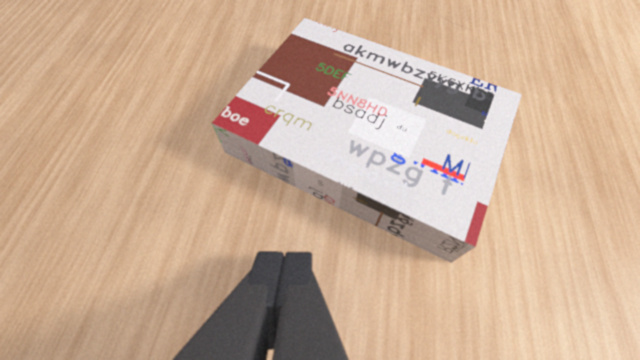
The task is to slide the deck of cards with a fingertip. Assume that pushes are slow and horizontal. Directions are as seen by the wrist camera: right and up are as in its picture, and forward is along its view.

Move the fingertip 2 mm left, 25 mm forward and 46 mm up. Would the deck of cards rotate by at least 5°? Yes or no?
Yes
